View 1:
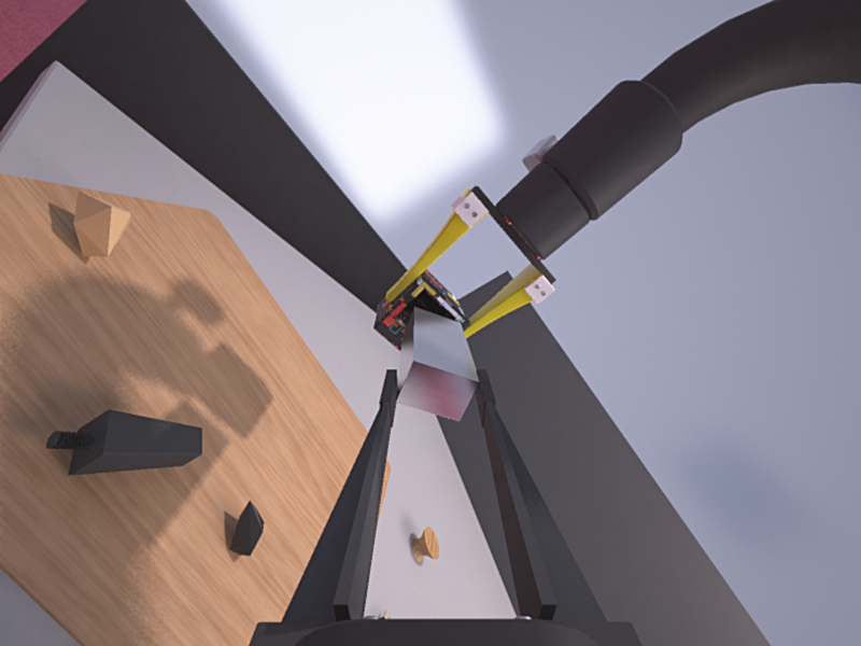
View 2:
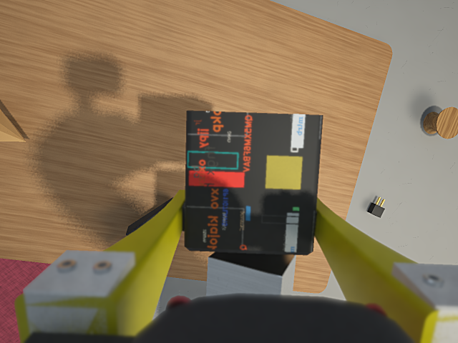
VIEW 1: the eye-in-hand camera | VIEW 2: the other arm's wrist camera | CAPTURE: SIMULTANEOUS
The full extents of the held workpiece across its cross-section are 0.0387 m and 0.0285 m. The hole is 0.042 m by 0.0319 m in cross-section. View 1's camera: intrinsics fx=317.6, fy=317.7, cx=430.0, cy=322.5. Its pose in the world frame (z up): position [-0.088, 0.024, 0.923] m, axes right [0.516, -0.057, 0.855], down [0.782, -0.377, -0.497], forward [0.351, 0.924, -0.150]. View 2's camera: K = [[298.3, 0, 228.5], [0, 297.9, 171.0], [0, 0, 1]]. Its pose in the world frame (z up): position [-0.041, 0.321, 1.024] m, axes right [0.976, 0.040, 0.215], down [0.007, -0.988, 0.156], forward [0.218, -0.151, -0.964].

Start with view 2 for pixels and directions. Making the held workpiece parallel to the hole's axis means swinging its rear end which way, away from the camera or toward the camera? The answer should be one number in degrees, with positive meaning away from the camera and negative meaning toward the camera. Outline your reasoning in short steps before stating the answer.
Tip at (253, 255)
20 mm back along its center line: (251, 290)
If it were straight, that would be at (251, 291)
The difference has a component of 0.7 px away from the camera
At about 0.97 px/mm, that's 0.7 / 0.97 = 0.7 mm
Its rear end leans asin(0.7 / 20) = 2° that way, so its tip points toward the camera
=> -2
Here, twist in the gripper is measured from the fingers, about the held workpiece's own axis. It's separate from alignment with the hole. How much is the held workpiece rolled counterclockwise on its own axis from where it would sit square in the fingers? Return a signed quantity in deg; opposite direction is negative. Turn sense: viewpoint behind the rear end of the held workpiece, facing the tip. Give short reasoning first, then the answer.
Across its tip, its midline runs from (220, 246) to (290, 264)
Square in the fingers, that would run from (228, 243) to (283, 269)
So it's rolled about 21° clockwise
=> -21
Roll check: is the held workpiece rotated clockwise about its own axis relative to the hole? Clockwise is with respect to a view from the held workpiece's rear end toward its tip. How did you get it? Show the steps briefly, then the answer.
Across its tip, its midline runs from (220, 246) to (290, 264)
Matched to the hole, that would run from (216, 252) to (290, 257)
So it's rolled about 24° counterclockwise
=> no
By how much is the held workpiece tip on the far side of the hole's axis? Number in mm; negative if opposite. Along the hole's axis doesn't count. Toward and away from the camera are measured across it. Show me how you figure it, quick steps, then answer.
View 2: tip at (253, 255), hole at (245, 236)
View 1: tip at (431, 330), hole at (427, 320)
Let g be the gap along the axis, d the offset away from view 2's camera, and s the offset to the right in view 2
s ≈ 4.7 mm
In view 2 it looks 9.2 mm out along the axis: 0.94 g - 0.33 d + 0.01 s = 9.2
In view 1 it looks 1.1 mm across the axis (right is positive): -0.79 d + 0.61 s = 1.1
Solving: g = 10.5 mm, d = 2.2 mm
=> +2.2
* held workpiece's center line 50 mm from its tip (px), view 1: (434, 361)
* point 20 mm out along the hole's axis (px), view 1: (429, 329)
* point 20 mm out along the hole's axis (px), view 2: (243, 273)
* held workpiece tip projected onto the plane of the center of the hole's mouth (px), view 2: (254, 235)
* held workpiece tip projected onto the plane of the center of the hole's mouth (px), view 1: (430, 325)
